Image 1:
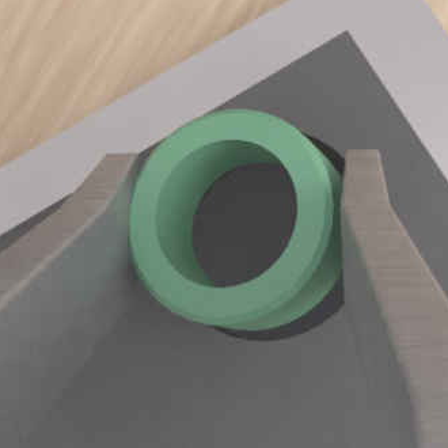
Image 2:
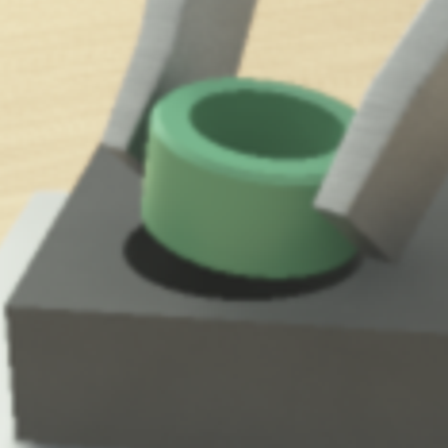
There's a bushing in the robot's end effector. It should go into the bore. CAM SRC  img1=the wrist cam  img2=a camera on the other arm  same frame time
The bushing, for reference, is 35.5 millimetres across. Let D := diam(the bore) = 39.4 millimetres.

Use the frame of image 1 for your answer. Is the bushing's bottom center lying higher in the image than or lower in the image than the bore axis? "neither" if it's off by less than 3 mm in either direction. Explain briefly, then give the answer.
Bottom at [255, 228], bore at [266, 230]
Gap along the axis ≈ 5.2 mm
Pushed straight in, it lands at [260, 232]
Its miss has a component of 2.0 px down in the image
Scale that way ≈ 5.43 px/mm
Offset = 2.0 / 5.43 = 0.4 mm
So: neither

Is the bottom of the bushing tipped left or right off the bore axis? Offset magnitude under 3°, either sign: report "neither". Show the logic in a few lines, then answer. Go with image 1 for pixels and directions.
Bottom at [255, 228]
10 mm back along its center line: [237, 218]
If it were straight, that would be at [246, 218]
The difference has a component of 9.1 px left
At about 5.89 px/mm, that's 9.1 / 5.89 = 1.5 mm
Its upper end leans asin(1.5 / 10) = 9° that way, so its bottom points right
So: right
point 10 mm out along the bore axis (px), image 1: [258, 221]
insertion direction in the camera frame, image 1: [0.04, 0.32, 0.95]
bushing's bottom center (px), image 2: [251, 218]
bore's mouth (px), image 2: [243, 248]
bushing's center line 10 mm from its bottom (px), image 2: [261, 160]
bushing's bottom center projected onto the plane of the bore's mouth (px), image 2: [250, 249]

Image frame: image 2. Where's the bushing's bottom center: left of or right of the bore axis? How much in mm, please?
1.2 mm right
